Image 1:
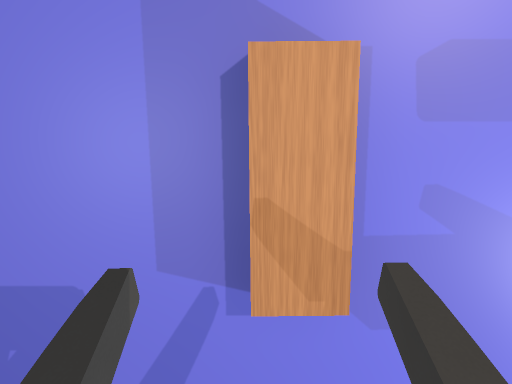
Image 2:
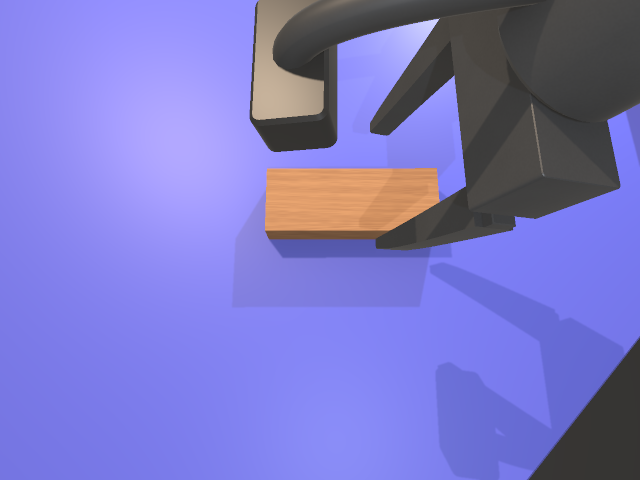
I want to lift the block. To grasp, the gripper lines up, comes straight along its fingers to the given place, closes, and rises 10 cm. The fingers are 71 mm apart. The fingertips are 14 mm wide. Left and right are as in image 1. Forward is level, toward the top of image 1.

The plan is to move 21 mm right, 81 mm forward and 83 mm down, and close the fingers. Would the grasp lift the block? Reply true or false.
false
